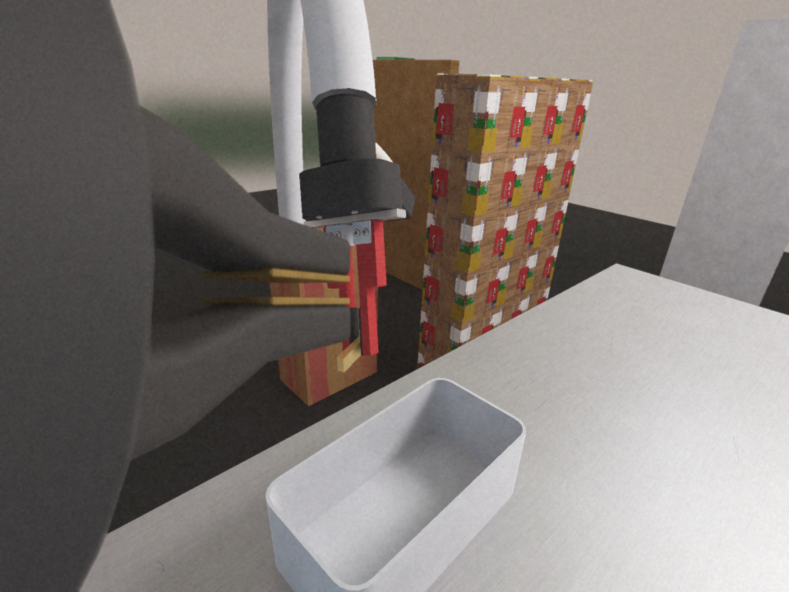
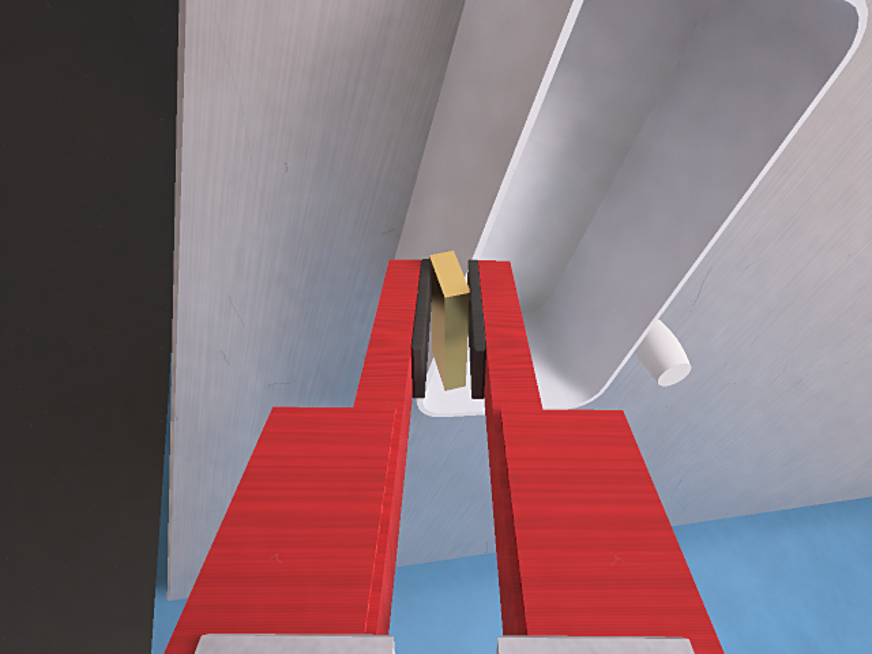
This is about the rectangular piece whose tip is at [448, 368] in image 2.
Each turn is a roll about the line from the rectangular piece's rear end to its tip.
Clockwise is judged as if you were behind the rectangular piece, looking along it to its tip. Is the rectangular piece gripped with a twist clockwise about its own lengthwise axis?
no
